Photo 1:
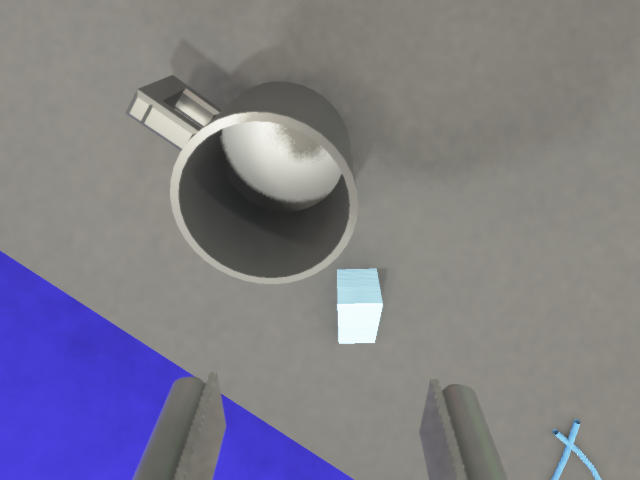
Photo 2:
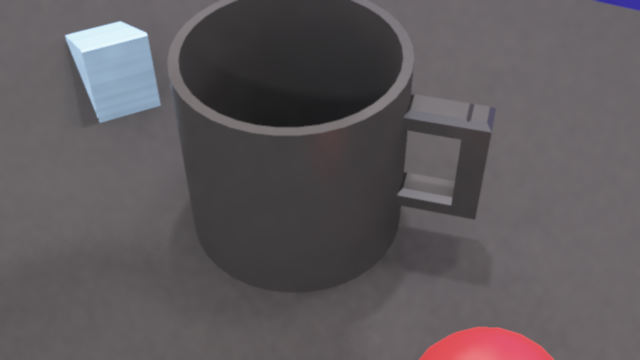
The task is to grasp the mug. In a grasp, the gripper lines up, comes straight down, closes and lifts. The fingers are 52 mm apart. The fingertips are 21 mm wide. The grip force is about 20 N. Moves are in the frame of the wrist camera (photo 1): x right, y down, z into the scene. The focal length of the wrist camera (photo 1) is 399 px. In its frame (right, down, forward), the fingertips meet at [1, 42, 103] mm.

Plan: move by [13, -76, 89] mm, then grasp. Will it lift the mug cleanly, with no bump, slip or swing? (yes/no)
yes

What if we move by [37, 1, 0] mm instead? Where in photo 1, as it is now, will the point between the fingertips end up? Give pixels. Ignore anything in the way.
[467, 406]

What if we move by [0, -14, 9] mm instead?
[322, 340]

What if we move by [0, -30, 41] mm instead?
[322, 272]

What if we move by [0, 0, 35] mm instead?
[322, 361]

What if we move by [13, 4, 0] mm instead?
[374, 419]

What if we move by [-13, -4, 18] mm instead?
[280, 364]

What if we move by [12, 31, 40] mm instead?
[356, 444]
